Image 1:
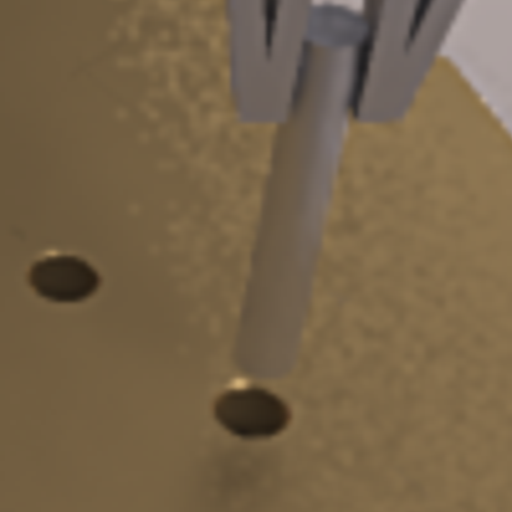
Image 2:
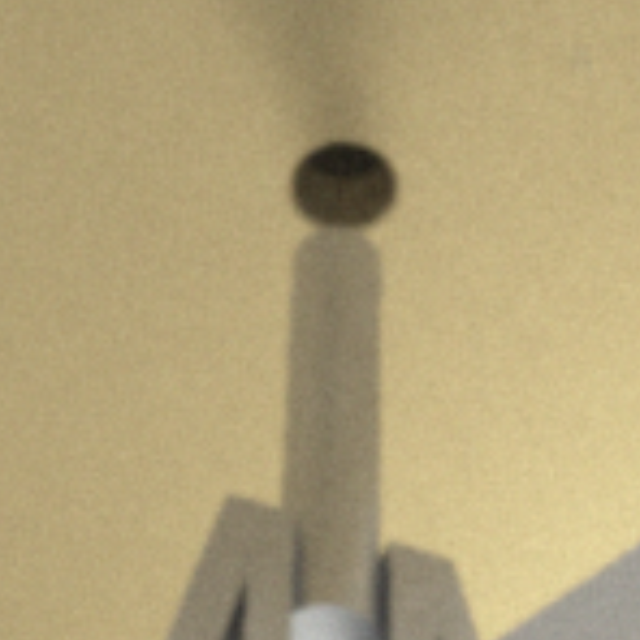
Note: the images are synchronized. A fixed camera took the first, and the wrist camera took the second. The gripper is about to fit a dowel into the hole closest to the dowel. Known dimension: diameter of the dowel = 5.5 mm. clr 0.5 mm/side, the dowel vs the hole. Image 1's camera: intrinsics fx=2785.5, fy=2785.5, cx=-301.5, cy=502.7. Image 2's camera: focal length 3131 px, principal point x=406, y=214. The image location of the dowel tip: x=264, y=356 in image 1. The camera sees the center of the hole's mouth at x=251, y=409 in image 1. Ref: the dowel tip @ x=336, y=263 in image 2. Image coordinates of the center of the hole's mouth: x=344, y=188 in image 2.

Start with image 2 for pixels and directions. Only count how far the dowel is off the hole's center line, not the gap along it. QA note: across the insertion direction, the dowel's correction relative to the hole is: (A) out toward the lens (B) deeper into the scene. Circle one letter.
A
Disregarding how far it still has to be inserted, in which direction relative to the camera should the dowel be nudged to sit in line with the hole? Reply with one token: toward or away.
toward
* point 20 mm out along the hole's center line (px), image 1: x=285, y=243
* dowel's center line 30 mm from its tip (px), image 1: x=319, y=86
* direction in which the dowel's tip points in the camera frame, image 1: [0.00, 0.68, 0.74]
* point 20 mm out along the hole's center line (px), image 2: x=339, y=371
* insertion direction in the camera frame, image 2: [0.00, -0.54, 0.84]
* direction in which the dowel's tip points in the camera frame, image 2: [0.00, -0.54, 0.84]
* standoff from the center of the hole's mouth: 7 mm
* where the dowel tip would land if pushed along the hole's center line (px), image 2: x=338, y=198
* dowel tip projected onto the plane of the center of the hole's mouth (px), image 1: x=252, y=416
